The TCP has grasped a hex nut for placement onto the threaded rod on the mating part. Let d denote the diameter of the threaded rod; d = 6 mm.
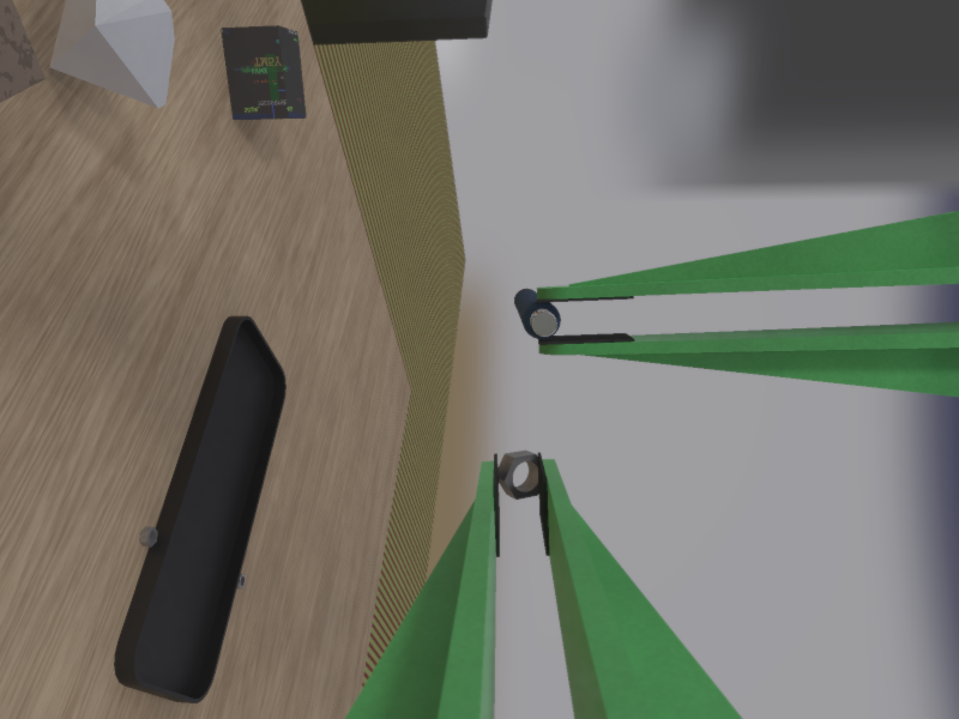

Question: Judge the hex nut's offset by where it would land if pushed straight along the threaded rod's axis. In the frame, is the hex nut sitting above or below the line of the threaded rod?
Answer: Below
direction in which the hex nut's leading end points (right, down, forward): [-0.44, -0.07, 0.90]
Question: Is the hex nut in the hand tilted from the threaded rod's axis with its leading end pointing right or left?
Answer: left
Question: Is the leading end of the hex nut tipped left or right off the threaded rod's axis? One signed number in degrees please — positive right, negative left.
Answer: -28
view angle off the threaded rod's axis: 6°
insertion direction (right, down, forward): [0.03, -0.13, 0.99]
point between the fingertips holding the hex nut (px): [518, 484]
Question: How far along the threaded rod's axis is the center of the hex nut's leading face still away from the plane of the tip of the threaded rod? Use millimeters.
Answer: Hard to tell when looking along the axis: about 0 to 17 mm. A look from the side would settle it.
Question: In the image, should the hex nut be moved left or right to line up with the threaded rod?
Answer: Right
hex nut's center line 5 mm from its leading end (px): [526, 476]
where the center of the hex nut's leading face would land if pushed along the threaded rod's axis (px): [515, 466]
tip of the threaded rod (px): [544, 324]
